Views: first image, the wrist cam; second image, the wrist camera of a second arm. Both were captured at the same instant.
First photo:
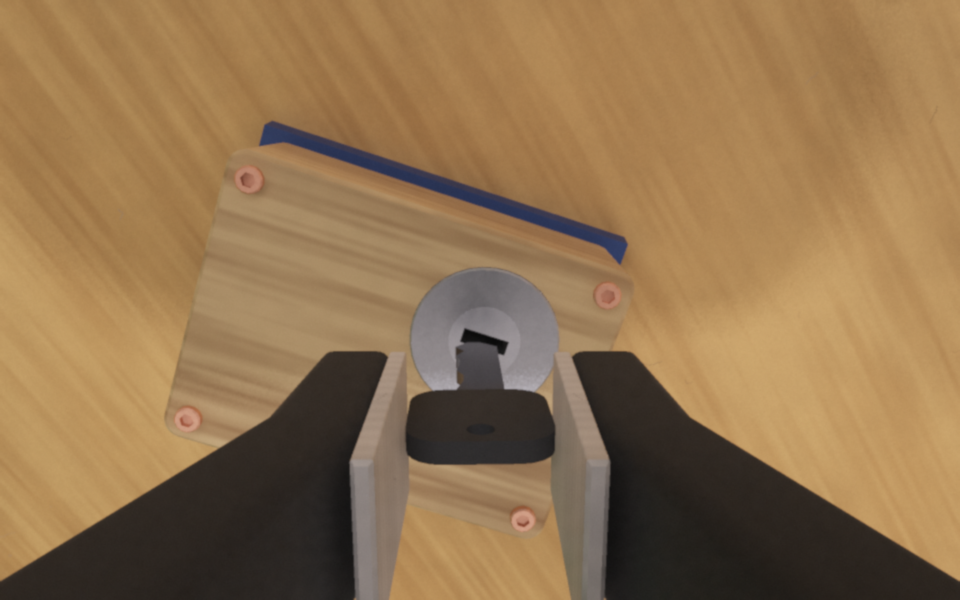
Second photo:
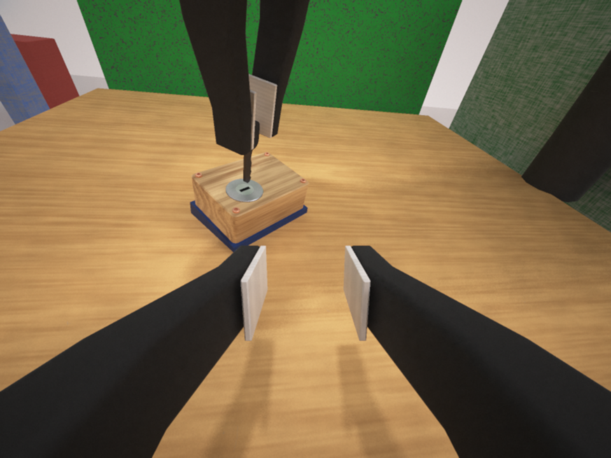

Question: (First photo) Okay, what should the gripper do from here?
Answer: Twist the held key 18.2° clockwise, as seen from its rear end. Move the held key 2.2 mm to the right and 0.7 mm further from the camera. Then push it straight in.

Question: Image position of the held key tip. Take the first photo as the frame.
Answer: (473, 348)

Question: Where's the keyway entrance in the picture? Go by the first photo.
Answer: (484, 341)

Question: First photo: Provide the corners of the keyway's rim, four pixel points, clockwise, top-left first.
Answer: (464, 327), (509, 341), (504, 355), (459, 341)

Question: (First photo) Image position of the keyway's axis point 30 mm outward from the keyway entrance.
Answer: (485, 393)

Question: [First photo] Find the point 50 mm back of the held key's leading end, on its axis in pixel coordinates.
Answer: (481, 451)

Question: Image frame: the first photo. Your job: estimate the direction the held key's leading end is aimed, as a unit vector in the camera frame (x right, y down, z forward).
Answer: [-0.03, -0.22, 0.98]

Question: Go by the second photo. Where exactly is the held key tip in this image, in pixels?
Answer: (247, 181)

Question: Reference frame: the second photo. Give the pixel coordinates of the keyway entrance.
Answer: (244, 189)

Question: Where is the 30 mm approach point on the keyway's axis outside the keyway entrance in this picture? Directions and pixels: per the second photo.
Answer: (245, 157)

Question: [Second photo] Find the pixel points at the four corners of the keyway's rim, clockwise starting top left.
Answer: (238, 190), (248, 186), (250, 188), (241, 192)

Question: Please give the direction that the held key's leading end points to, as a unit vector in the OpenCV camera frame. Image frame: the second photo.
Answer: [-0.20, 0.66, 0.72]

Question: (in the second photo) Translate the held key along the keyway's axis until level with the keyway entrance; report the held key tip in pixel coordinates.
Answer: (247, 188)

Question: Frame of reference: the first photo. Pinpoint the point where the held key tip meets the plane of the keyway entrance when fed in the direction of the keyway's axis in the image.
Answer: (473, 338)
